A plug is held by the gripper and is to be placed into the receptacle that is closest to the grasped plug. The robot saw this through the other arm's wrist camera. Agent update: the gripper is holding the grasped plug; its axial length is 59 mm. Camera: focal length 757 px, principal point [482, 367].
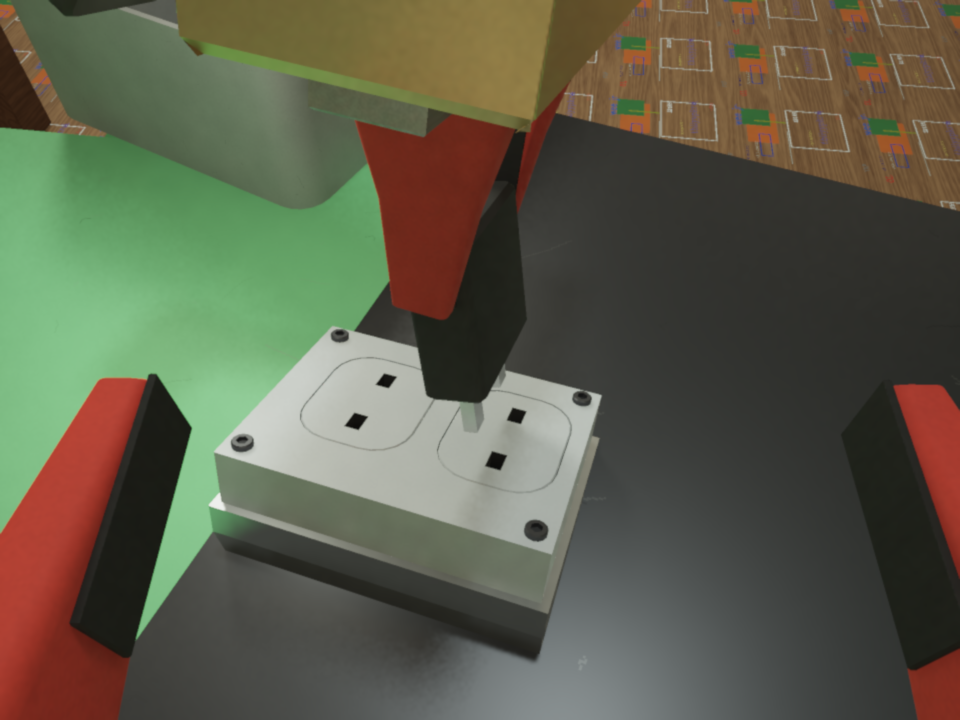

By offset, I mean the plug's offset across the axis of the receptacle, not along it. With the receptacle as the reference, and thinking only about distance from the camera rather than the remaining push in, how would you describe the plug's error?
Further from the camera than the target

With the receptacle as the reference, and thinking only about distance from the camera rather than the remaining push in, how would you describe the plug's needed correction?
Closer to the camera

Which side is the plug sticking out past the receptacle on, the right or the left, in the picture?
left

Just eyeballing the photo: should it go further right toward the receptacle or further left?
It should go further right.

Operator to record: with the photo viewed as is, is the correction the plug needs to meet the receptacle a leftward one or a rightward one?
Rightward

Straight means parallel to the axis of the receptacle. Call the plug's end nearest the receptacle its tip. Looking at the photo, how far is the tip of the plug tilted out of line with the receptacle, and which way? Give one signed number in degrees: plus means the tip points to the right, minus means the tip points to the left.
12°

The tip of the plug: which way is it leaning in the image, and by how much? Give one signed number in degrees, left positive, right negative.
-12°

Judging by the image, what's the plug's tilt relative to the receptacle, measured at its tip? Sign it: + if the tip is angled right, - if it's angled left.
12°
